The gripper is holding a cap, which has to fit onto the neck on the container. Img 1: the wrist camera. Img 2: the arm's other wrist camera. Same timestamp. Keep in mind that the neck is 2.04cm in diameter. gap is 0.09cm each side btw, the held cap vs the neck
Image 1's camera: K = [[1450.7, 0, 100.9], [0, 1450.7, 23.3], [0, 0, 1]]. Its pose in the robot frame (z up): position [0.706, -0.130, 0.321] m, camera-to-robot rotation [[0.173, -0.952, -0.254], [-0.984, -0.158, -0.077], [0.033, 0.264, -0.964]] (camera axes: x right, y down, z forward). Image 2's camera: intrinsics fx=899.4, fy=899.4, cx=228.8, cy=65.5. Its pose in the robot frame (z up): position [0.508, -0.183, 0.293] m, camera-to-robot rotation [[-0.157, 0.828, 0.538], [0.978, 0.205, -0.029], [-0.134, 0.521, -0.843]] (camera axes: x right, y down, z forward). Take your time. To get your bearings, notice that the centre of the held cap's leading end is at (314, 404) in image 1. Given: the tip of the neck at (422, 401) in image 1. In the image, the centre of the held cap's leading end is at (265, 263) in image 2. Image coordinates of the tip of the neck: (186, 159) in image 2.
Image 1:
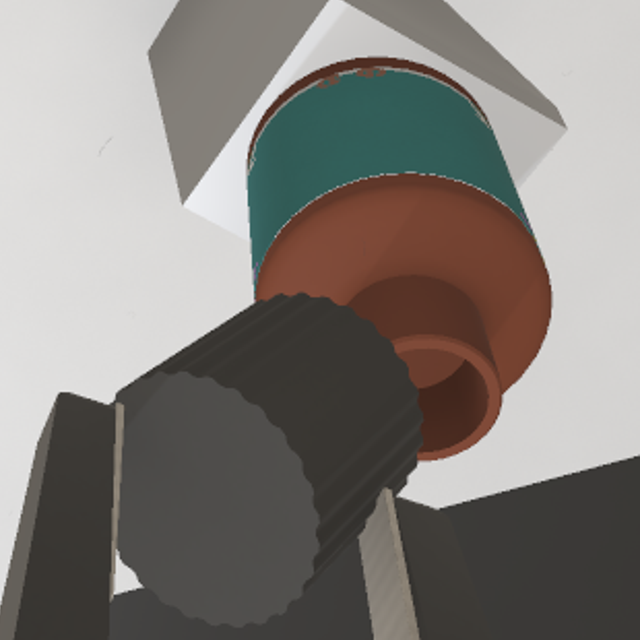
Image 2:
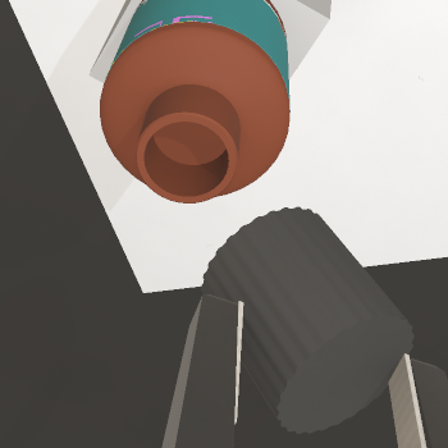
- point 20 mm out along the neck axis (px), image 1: (447, 512)
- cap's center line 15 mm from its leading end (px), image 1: (253, 454)
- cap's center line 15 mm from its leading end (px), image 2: (309, 323)
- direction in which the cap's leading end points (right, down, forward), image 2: [-0.47, -0.53, 0.71]
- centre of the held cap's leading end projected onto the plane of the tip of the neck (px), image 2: (266, 215)
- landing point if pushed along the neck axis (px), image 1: (304, 319)
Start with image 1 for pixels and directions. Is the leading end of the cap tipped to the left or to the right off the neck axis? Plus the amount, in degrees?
27° right
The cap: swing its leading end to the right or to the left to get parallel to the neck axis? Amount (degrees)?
27° left
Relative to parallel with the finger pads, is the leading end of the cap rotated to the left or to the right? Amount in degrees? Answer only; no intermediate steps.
33° right
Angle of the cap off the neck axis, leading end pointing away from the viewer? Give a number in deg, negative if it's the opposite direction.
20
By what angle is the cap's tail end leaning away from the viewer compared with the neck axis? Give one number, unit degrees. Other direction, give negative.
-20
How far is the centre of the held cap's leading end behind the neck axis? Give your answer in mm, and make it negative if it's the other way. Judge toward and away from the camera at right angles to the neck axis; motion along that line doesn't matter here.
-15
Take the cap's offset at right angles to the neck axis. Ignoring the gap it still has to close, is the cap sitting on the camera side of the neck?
Yes
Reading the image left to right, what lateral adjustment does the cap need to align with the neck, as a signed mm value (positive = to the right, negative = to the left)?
+13 mm
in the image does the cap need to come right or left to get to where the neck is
right
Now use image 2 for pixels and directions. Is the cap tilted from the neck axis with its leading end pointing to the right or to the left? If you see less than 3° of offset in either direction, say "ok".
left
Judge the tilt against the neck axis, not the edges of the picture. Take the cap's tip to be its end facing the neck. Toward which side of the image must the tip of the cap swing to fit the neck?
Right
